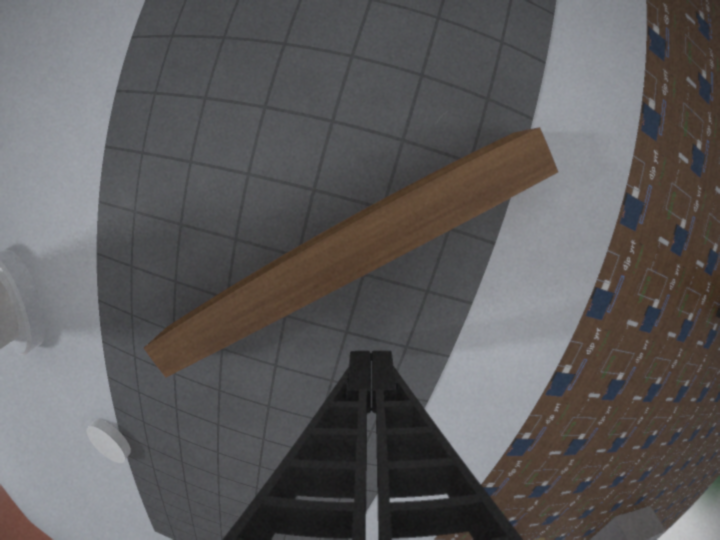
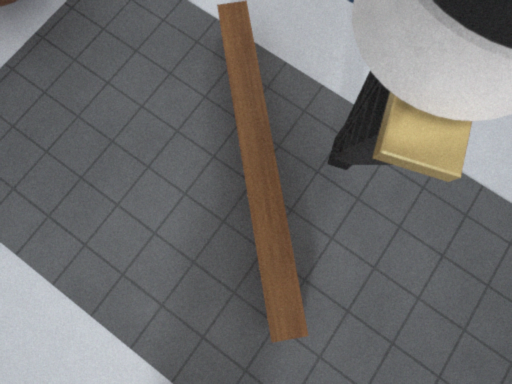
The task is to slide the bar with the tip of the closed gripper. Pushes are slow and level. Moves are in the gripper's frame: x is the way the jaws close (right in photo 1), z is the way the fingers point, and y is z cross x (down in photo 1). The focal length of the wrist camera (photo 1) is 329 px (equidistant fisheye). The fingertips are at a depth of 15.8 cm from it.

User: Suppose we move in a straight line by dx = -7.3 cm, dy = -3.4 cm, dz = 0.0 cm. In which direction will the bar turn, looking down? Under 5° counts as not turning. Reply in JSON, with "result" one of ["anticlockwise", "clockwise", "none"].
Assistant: {"result": "clockwise"}

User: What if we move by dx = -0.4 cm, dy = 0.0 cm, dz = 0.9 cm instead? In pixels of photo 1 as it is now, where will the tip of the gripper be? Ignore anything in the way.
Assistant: [363, 352]

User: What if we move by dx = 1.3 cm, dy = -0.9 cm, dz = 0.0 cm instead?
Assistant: [397, 345]

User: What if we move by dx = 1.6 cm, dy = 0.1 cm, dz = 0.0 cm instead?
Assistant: [403, 363]
